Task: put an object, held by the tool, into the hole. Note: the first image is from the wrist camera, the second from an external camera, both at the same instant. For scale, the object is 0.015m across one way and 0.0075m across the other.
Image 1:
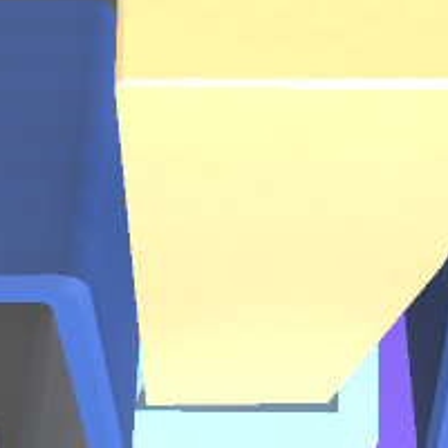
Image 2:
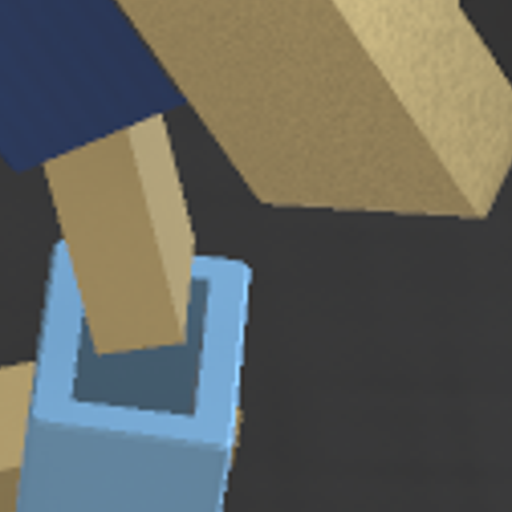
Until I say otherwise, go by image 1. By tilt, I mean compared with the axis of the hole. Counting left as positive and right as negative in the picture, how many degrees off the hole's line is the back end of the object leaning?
-4°
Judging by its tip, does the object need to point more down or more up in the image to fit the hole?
up
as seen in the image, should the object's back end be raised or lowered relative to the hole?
it should be lowered.
